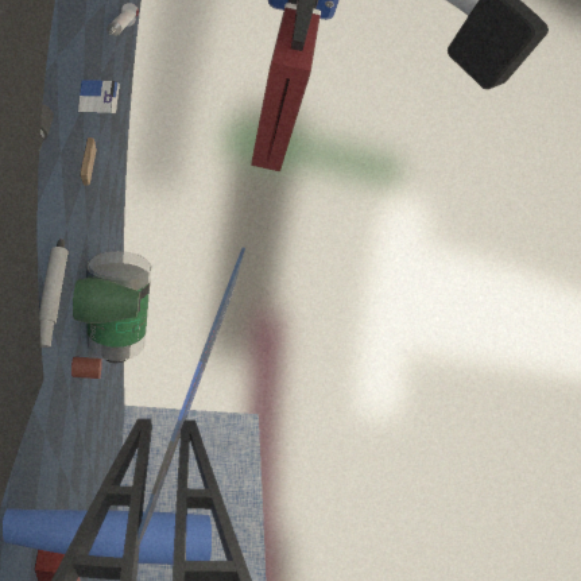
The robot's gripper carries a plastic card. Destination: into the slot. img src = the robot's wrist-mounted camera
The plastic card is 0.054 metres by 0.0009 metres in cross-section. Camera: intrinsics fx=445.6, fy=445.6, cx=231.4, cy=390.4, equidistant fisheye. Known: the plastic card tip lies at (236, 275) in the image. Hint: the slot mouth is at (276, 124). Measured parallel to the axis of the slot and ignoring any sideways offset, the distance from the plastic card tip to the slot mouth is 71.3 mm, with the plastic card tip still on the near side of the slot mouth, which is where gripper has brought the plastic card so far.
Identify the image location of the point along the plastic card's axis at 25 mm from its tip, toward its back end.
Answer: (207, 351)

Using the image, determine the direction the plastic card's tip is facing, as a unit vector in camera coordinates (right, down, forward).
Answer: [0.34, -0.94, 0.03]

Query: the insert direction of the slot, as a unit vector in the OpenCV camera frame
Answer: [0.19, -0.98, 0.09]

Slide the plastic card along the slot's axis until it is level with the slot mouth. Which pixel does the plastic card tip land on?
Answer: (273, 104)

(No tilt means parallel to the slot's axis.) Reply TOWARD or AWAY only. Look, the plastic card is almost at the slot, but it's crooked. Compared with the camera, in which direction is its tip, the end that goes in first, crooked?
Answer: TOWARD

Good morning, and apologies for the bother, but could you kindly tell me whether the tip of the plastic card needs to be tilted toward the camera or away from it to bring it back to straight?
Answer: Away

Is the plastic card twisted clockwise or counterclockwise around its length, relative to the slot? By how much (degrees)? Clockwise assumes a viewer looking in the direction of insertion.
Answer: clockwise, 1.0°

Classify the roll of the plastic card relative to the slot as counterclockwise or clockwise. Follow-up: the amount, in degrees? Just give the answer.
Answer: clockwise, 1.0°

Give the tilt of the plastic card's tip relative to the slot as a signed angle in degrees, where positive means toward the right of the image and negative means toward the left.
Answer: +8.7°

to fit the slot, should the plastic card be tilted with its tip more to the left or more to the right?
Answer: left

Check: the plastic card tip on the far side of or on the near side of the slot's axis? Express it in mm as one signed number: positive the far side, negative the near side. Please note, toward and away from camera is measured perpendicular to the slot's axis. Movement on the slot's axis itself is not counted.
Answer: -11.4

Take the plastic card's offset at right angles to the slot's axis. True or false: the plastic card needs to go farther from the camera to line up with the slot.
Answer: True
